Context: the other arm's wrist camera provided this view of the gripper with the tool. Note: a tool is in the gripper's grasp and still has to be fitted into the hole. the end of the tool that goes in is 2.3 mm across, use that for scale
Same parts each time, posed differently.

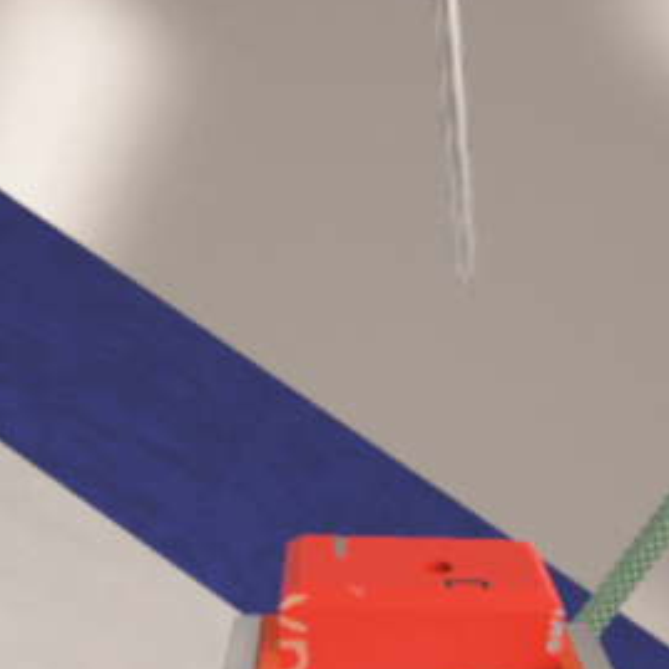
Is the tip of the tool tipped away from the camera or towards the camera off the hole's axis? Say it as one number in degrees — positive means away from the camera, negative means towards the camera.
+8
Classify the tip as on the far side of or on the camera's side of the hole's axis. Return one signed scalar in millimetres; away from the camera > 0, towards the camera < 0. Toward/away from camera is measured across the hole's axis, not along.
-0.2
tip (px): (468, 299)
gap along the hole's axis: 28.6 mm

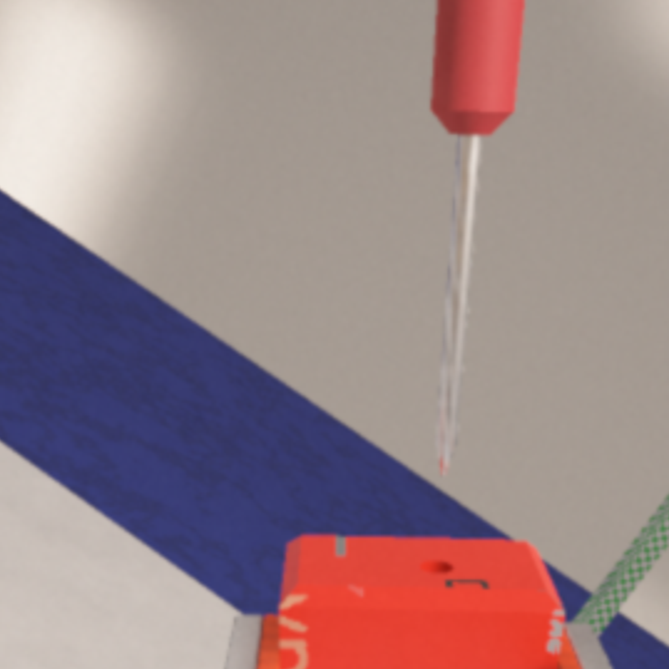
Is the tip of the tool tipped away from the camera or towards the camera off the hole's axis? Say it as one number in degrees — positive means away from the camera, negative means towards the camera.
0
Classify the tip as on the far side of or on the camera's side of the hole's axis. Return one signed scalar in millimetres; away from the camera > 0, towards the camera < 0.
0.0
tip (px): (443, 476)
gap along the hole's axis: 10.6 mm

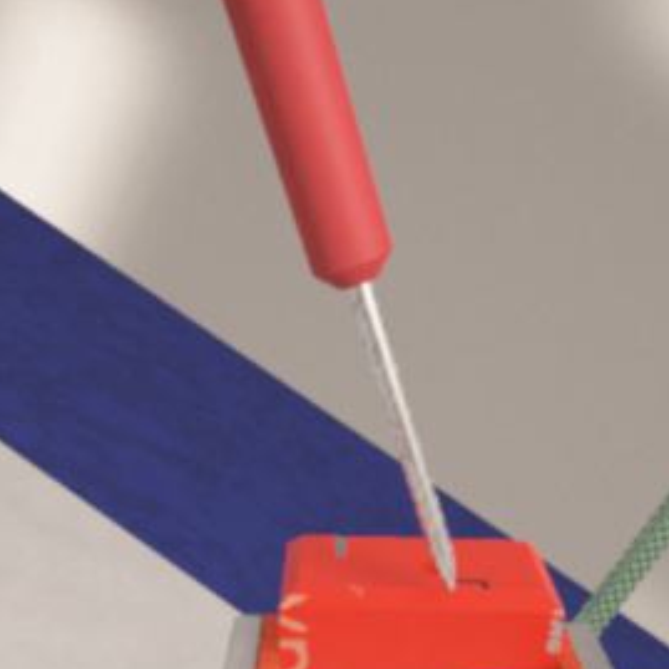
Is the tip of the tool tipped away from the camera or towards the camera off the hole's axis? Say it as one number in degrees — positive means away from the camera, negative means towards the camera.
+3
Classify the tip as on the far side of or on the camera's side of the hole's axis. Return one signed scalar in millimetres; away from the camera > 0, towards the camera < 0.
-7.6
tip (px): (453, 590)
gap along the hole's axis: 0.6 mm

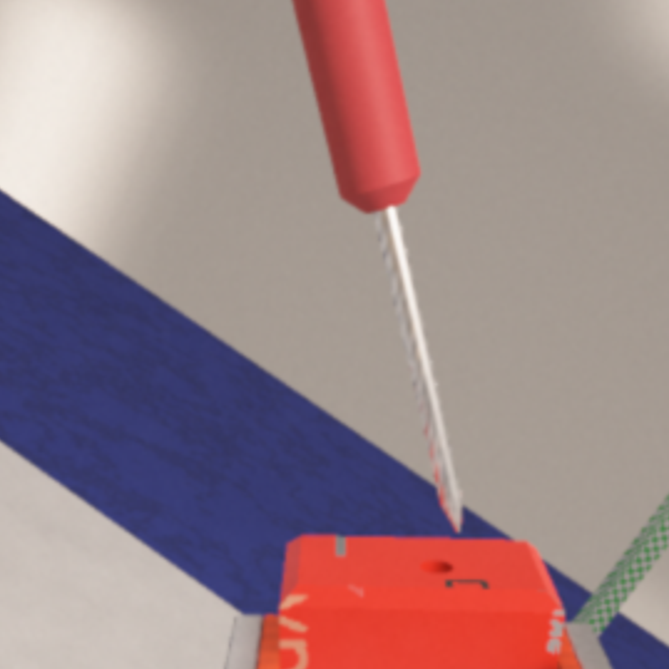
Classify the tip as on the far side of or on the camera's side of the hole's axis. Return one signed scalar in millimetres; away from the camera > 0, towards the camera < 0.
-4.0
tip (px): (458, 531)
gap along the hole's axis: 5.9 mm

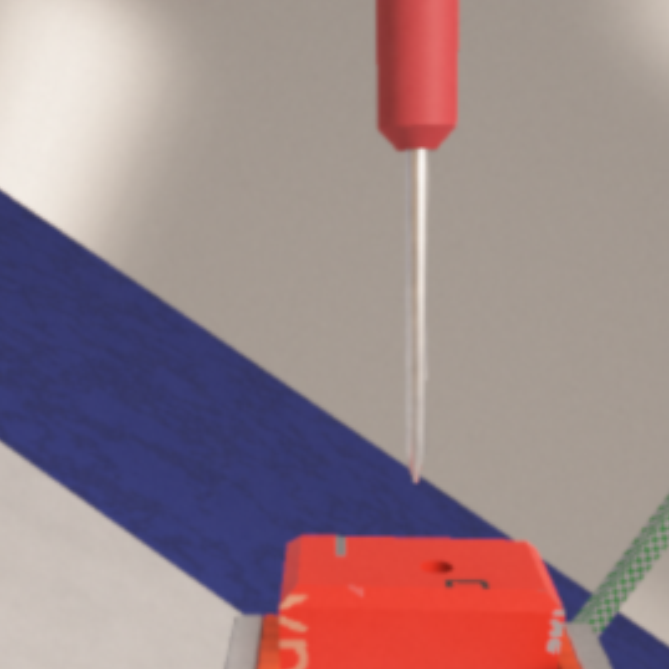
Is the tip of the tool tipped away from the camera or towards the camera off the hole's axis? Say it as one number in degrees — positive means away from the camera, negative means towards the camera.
-5
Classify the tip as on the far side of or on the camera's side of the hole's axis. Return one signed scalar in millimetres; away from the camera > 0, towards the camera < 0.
+1.4
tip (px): (415, 482)
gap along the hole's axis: 9.2 mm

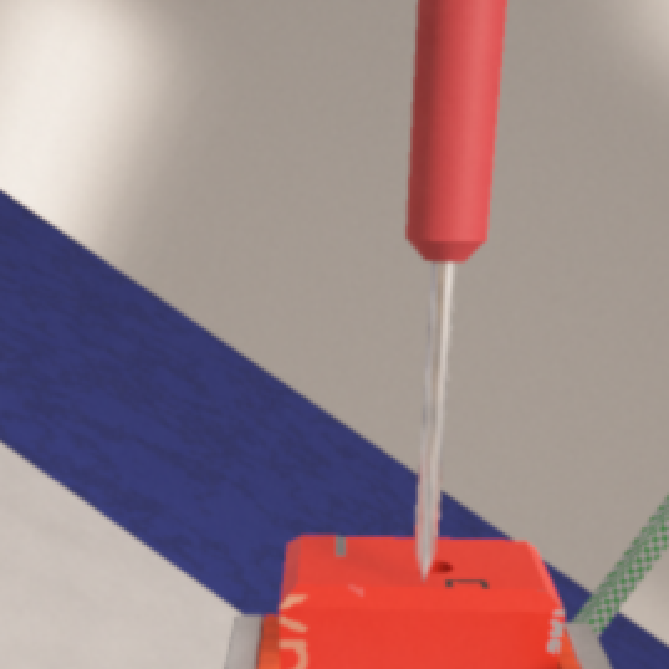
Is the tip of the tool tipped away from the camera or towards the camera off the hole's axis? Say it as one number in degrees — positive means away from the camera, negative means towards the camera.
-3
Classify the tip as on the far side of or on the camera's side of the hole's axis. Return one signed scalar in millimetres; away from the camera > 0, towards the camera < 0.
-4.8
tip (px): (423, 582)
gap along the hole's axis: 0.2 mm
